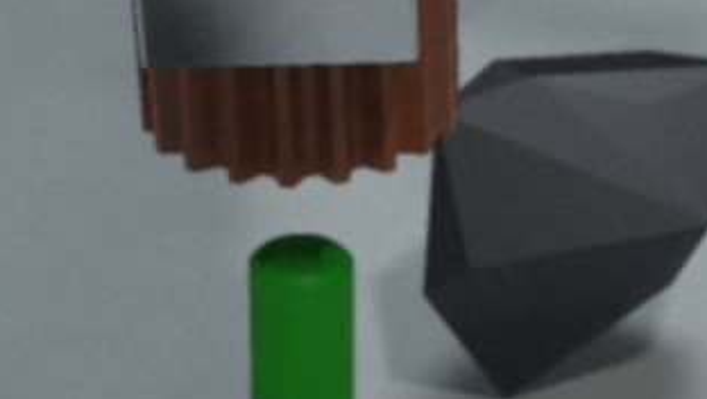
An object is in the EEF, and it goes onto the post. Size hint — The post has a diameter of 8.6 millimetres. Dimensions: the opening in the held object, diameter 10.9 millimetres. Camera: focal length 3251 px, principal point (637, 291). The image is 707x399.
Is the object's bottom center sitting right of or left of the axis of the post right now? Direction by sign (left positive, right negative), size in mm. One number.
-0.1

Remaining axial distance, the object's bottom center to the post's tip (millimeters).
11.3 mm

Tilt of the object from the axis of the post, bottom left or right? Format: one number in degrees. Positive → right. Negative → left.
2

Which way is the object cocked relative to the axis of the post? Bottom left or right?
Right

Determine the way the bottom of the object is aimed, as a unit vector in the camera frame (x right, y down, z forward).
[-0.01, 0.86, 0.51]

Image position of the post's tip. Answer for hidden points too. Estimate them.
(301, 254)

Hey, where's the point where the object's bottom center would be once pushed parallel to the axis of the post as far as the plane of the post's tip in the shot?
(302, 234)

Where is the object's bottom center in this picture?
(301, 111)

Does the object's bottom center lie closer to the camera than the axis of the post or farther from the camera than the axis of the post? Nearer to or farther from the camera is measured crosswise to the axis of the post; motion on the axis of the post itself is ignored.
Farther

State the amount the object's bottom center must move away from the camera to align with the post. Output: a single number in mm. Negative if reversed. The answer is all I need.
-3.3
